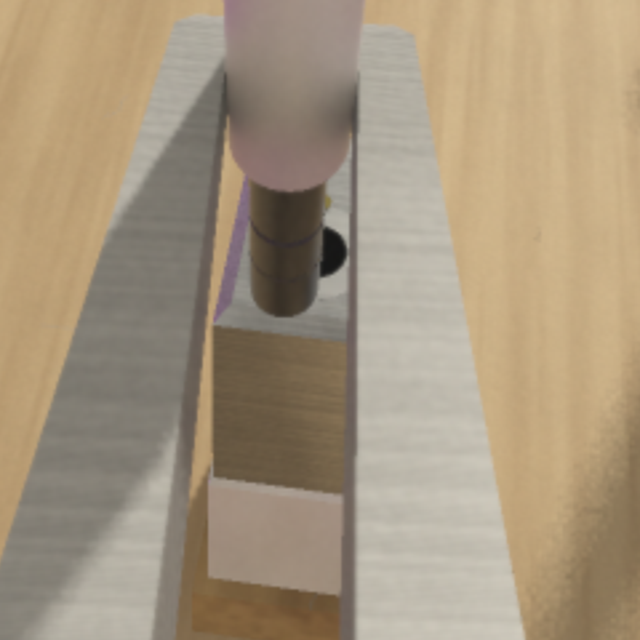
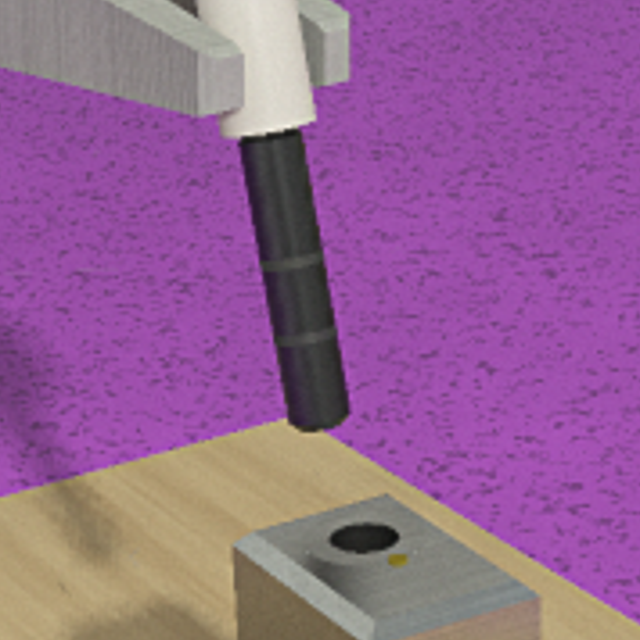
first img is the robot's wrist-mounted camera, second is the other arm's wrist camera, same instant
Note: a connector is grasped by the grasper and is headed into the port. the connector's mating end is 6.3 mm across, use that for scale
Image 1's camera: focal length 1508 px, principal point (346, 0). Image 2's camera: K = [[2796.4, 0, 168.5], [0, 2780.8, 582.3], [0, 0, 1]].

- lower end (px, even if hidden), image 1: (284, 289)
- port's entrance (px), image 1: (313, 250)
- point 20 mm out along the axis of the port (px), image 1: (323, 118)
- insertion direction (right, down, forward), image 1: [-0.06, 0.73, 0.68]
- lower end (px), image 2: (321, 426)
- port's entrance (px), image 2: (364, 538)
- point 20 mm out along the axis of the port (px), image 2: (356, 346)
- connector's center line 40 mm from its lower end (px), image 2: (249, 23)
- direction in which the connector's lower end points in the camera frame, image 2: [0.18, 0.95, 0.25]
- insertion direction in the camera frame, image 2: [0.07, 0.89, 0.44]
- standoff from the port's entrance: 7.7 mm
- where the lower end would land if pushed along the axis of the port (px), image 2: (324, 496)
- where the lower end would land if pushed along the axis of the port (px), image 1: (281, 336)

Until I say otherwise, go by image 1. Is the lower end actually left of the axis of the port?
yes

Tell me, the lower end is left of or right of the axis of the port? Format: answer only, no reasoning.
left

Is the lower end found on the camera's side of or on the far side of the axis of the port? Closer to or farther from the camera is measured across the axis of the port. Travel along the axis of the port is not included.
camera's side

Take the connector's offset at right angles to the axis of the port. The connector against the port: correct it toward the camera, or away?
away

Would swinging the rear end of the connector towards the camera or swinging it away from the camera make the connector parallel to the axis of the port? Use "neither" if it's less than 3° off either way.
away

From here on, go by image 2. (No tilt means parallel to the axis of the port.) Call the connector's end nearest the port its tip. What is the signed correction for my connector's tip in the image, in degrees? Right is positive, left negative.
-7.3°

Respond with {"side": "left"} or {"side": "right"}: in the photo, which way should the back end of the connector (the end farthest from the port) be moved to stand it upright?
{"side": "right"}
